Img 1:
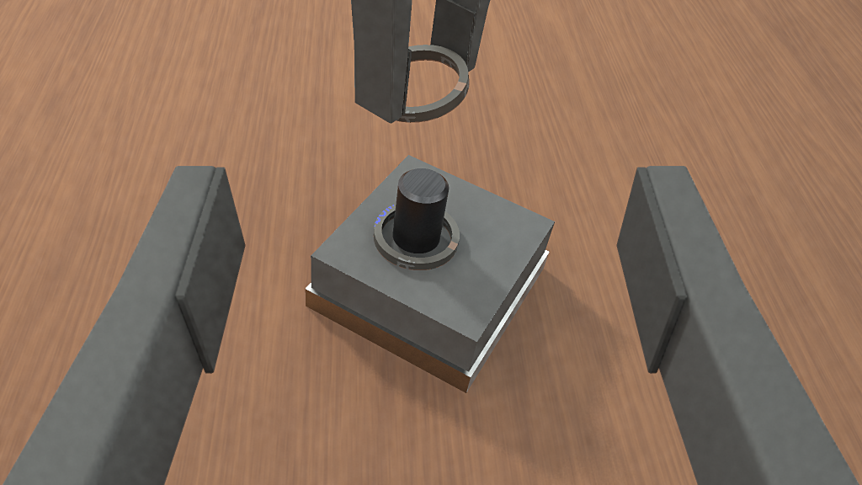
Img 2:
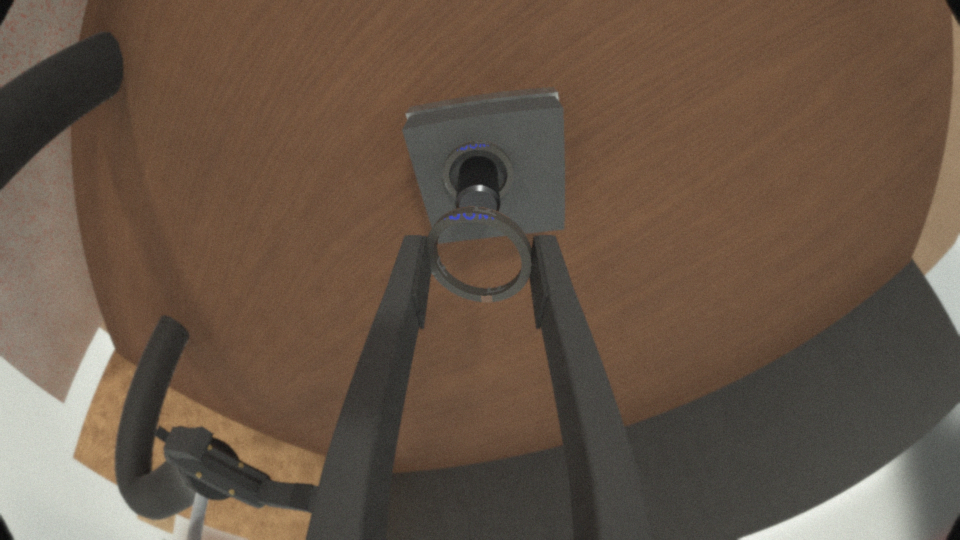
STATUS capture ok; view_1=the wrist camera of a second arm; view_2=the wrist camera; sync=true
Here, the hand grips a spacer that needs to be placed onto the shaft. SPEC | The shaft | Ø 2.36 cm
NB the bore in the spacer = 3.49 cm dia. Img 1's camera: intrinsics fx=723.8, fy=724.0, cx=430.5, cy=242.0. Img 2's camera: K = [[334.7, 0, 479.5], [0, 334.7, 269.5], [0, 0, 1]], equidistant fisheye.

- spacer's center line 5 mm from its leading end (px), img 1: (417, 78)
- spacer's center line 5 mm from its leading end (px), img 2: (476, 261)
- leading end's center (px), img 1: (418, 87)
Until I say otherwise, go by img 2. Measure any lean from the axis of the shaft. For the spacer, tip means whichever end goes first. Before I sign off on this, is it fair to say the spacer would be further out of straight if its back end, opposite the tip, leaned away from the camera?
No
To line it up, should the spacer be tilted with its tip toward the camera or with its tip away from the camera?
Tilt it 7° with its tip toward the camera.
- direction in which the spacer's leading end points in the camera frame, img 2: [0.23, -0.61, 0.76]
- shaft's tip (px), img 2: (477, 206)
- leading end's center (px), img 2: (479, 253)
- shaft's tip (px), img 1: (424, 182)
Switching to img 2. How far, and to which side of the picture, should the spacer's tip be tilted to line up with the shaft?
13° to the left
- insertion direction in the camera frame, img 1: [-0.11, 0.68, 0.72]
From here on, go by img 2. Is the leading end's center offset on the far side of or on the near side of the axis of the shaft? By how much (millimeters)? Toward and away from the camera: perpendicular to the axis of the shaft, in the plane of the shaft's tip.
near side, 9.8 mm
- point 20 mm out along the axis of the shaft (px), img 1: (429, 148)
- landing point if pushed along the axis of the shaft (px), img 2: (479, 190)
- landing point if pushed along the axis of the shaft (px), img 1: (408, 171)
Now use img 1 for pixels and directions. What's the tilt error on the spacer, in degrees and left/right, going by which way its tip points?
13° right
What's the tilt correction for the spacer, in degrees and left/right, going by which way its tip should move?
13° left
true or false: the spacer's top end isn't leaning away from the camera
true
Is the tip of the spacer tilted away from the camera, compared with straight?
Yes
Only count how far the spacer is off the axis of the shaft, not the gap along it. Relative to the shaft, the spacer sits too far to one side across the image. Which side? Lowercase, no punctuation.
left
